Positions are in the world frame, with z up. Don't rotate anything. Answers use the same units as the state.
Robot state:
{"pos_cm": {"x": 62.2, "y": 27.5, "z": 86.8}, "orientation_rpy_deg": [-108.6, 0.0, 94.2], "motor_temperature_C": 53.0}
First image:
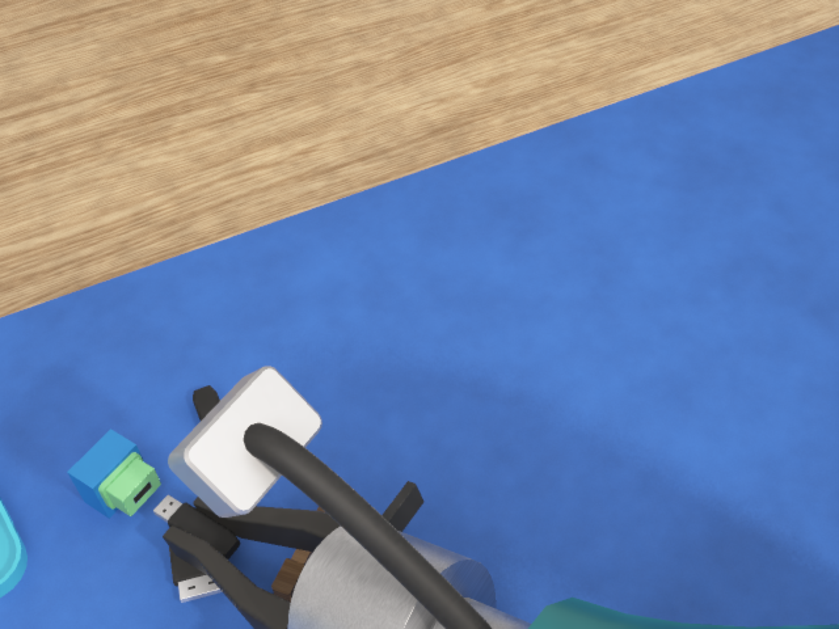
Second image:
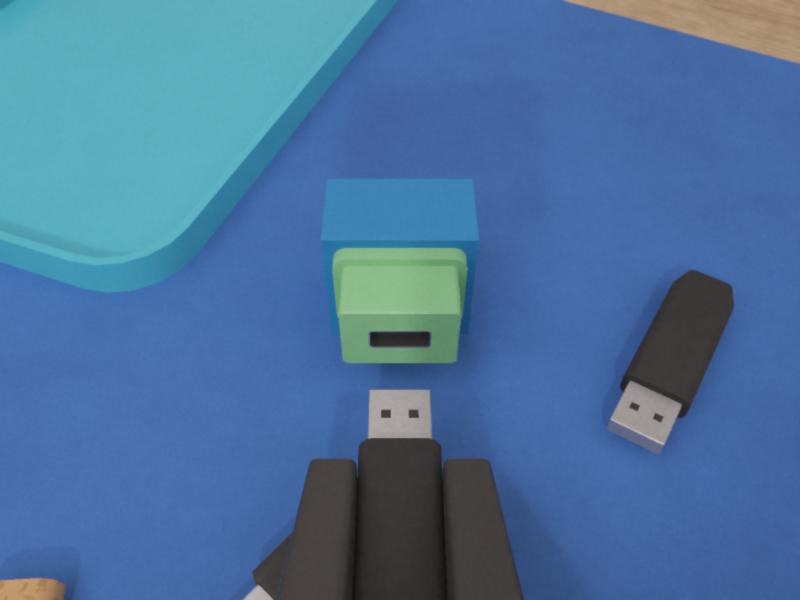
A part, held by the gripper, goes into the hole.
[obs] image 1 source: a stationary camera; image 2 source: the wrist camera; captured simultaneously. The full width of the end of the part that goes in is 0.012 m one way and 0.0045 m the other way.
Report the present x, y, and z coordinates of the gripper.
{"x": 62.2, "y": 27.5, "z": 86.8}
